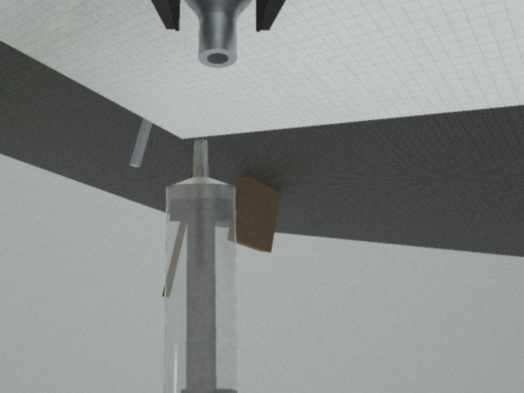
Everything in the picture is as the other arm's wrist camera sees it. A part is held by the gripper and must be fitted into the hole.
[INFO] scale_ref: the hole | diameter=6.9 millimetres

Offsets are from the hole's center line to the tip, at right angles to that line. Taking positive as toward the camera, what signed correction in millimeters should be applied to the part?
+10.3 mm

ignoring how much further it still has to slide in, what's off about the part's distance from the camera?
it's too far

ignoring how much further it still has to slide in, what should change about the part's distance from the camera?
make it closer

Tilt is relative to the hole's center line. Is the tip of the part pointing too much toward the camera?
Yes

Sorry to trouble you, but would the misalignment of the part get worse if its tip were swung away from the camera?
No

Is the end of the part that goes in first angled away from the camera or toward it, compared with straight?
toward

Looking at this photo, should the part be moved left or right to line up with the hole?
It should be moved right.

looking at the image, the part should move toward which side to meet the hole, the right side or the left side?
the right side
